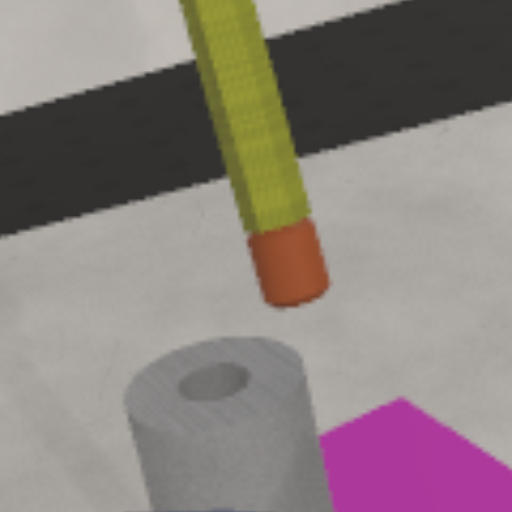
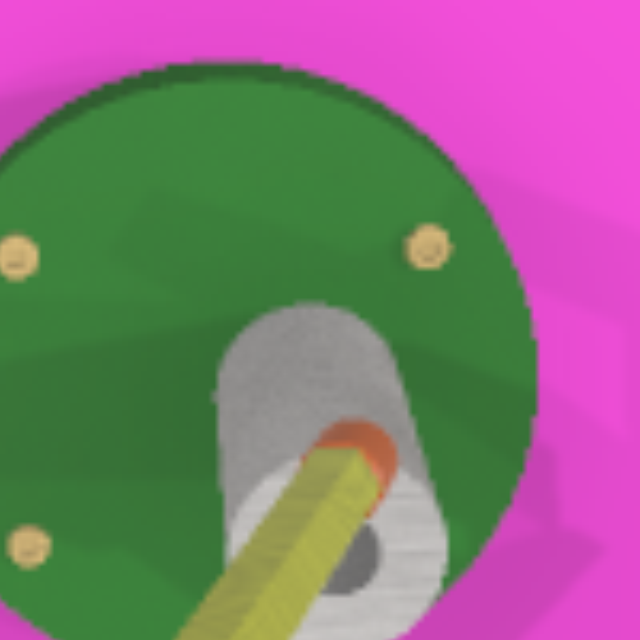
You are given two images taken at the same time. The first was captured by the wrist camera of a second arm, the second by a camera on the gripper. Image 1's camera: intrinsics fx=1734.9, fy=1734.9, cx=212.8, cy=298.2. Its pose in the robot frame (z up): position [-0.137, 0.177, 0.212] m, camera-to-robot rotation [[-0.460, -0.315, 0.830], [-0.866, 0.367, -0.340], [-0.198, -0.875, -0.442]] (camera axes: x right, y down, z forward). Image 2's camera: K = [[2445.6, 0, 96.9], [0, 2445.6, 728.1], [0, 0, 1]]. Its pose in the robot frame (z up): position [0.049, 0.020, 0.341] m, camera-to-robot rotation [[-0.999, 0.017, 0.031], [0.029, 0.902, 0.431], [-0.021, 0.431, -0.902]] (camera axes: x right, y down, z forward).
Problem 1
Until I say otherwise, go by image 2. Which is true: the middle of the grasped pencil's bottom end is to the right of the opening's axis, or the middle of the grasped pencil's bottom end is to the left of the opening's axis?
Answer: Right
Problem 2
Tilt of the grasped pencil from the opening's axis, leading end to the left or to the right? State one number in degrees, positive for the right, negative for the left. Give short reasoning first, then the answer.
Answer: Leading end at x=357, y=457
30 mm back along its center line: x=291, y=556
If it were straight, that would be at x=383, y=574
The difference has a component of 87.3 px to the left
At about 11.87 px/mm, that's 87.3 / 11.87 = 7.4 mm
Its back end leans asin(7.4 / 30) = 14° that way, so its leading end points to the right
So: 14
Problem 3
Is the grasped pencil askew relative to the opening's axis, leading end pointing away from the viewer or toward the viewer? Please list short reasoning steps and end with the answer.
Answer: Leading end at x=357, y=457
30 mm back along its center line: x=291, y=556
If it were straight, that would be at x=383, y=574
The difference has a component of 31.8 px toward the viewer
At about 10.94 px/mm, that's 31.8 / 10.94 = 2.9 mm
Its back end leans asin(2.9 / 30) = 6° that way, so its leading end points away from the viewer
So: Away
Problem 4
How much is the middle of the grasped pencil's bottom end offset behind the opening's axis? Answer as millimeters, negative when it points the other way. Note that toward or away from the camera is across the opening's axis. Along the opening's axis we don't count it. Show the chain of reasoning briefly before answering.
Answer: Image 2: leading end at x=357, y=457, opening at x=337, y=555
Image 1: leading end at x=299, y=299, opening at x=213, y=382
Let g be the gap along the axis, d the offset away from image 2's camera, and s the offset to the right in image 2
s ≈ 3.8 mm
In image 2 it looks -8.9 mm out along the axis: 0.37 g + 0.93 d - 0.02 s = -8.9
In image 1 it looks 7.3 mm out along the axis: 0.88 g - 0.26 d - 0.4 s = 7.3
Solving: g = 6.5 mm, d = -12.1 mm
So: -12.1
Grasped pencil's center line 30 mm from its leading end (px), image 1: x=231, y=56
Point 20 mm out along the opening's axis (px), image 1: x=179, y=233
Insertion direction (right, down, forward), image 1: [0.20, 0.88, 0.44]
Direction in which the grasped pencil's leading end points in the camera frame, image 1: [0.27, 0.94, 0.19]
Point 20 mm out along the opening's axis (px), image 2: x=351, y=634
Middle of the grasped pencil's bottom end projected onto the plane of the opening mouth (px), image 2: x=352, y=435
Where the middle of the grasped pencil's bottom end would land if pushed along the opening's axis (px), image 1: x=308, y=346
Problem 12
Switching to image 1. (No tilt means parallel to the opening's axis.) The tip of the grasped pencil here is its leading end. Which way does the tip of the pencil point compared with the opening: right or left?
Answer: Right
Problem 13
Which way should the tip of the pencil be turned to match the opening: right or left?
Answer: Left
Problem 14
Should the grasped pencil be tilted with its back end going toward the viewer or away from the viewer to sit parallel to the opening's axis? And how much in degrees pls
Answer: Toward, 15°
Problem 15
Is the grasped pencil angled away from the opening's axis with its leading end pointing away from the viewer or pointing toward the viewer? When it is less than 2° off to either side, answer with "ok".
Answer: Toward
